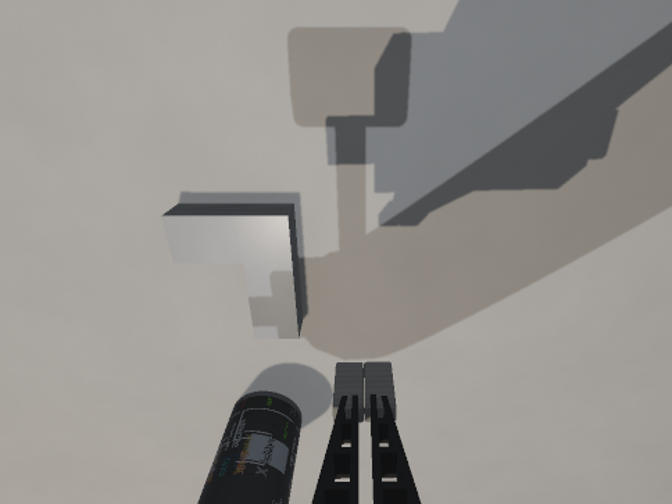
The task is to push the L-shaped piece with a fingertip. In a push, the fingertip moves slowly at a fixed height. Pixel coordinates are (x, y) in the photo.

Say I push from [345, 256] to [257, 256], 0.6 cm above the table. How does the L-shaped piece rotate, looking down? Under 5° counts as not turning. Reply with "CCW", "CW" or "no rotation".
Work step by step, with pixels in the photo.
In the photo, it goes mostly left.
The center of mass is at [253, 261]. Projected to the push's height, it's at [255, 257].
The push's line passes through the center of mass.
Pushing left, through the center of mass, slides it with almost no turn.
Answer: no rotation
